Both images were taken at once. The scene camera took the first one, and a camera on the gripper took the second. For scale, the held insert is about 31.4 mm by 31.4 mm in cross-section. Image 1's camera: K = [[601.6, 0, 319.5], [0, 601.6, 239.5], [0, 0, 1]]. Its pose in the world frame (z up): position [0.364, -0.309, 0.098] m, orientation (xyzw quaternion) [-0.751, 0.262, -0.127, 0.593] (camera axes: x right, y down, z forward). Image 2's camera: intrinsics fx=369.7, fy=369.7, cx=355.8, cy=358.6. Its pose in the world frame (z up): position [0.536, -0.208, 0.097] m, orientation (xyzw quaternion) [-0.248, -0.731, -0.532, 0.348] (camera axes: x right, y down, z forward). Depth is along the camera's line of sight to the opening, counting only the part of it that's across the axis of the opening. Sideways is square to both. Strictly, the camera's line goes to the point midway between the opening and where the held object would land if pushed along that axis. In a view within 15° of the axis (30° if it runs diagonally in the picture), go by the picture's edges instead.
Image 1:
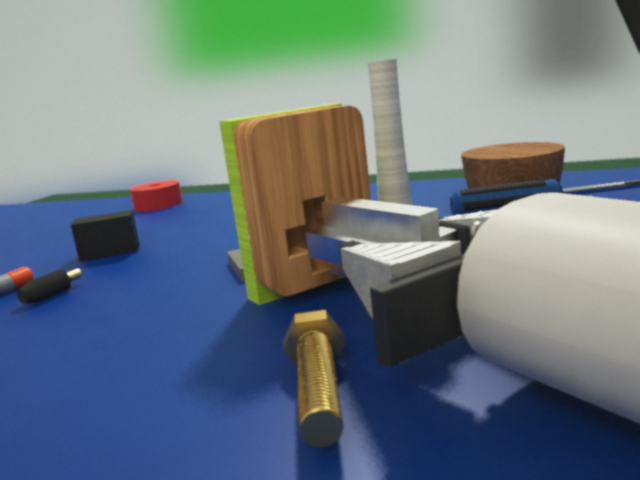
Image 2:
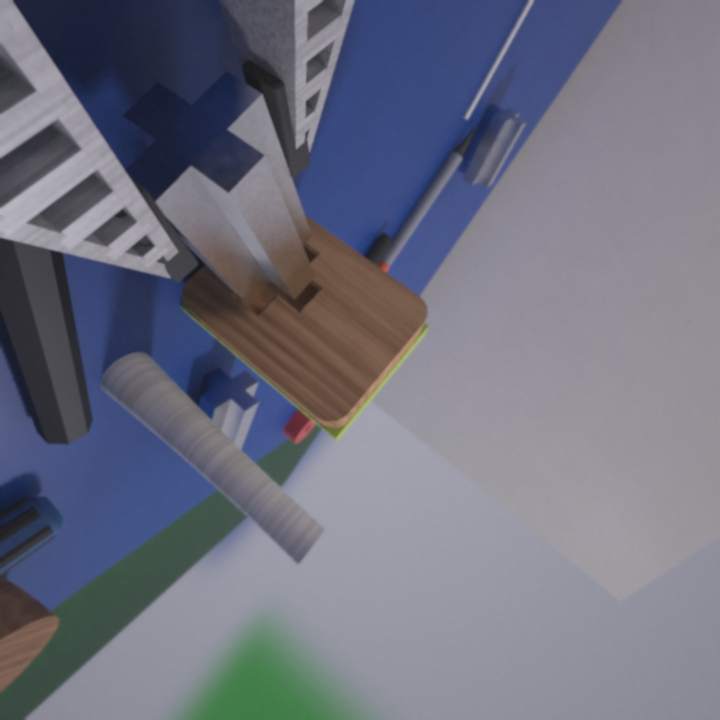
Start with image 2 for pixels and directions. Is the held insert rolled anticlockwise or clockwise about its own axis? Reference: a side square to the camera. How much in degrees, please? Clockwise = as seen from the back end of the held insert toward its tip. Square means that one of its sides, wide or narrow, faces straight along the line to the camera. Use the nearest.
19° anticlockwise
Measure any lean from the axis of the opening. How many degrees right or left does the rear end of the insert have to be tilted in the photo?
6° right.
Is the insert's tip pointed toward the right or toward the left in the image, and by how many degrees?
Toward the right, 6°
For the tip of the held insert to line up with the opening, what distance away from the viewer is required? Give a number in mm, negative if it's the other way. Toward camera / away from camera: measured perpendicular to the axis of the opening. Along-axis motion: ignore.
1.8
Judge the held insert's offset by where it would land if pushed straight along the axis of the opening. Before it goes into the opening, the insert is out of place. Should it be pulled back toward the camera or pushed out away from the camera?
Pushed out
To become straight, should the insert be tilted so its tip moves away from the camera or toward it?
It should be tilted so its tip moves toward the camera.
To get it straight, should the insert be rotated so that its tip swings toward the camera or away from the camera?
Toward the camera
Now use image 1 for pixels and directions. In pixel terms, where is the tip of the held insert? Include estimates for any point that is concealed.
(335,235)
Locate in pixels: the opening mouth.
(319,235)
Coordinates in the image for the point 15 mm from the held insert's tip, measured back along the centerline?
(359,239)
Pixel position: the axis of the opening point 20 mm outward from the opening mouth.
(345,242)
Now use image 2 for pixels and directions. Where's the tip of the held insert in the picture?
(270,261)
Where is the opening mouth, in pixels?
(276,274)
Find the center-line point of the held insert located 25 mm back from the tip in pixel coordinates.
(243,217)
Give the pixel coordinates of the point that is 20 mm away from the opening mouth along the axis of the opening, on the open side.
(263,240)
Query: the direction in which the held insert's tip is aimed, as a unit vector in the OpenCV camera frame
[0.08, 0.23, 0.97]
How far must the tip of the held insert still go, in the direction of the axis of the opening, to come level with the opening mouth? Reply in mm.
10.9 mm
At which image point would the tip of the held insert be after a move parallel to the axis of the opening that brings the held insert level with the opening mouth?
(277,278)
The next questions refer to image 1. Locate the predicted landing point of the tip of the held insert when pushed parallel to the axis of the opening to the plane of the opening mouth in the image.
(321,231)
